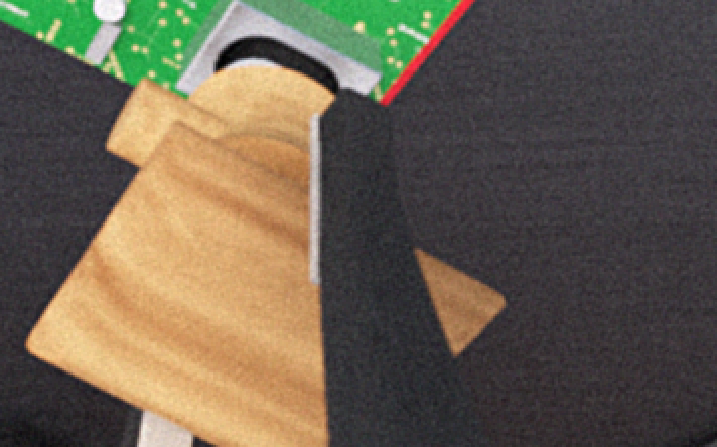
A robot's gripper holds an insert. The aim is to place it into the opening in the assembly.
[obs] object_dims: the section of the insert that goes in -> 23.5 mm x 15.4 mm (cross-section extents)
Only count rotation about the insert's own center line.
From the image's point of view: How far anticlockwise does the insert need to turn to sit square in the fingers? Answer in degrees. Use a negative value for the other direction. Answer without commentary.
-0.1
